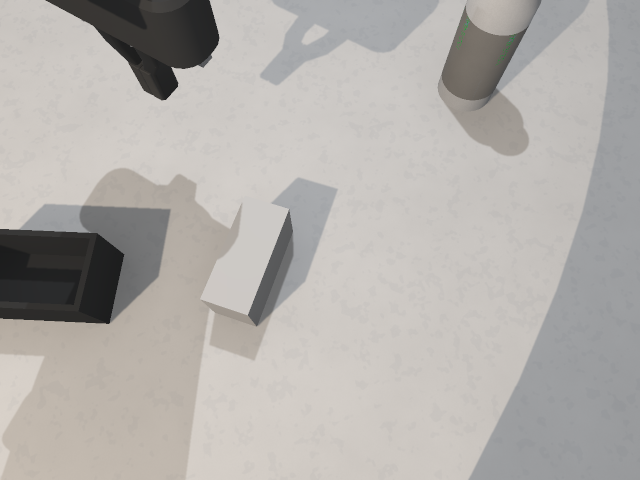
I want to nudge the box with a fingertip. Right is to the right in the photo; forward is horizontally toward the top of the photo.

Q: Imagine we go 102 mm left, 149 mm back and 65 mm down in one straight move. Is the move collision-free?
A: No.
